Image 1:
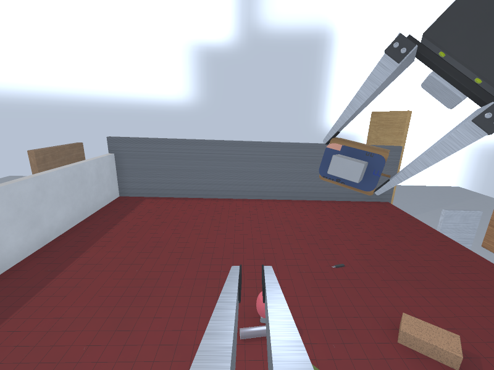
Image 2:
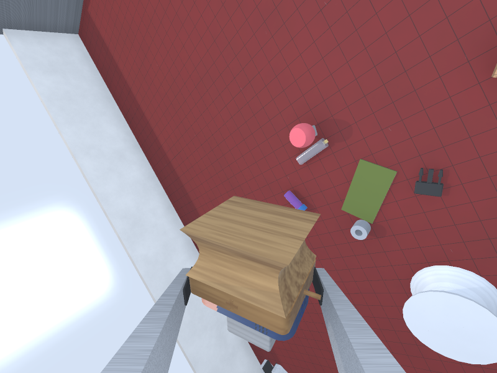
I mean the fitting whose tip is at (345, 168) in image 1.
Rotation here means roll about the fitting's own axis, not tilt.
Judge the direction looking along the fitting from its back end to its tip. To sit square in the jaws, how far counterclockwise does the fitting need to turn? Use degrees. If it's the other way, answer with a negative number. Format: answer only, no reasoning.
29
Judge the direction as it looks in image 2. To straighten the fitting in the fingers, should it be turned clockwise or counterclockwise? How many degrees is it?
counterclockwise, 29°
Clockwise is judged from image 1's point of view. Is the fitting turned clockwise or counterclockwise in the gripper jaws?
counterclockwise
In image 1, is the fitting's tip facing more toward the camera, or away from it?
toward
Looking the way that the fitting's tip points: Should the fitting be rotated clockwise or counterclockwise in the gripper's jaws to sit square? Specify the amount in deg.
counterclockwise, 29°
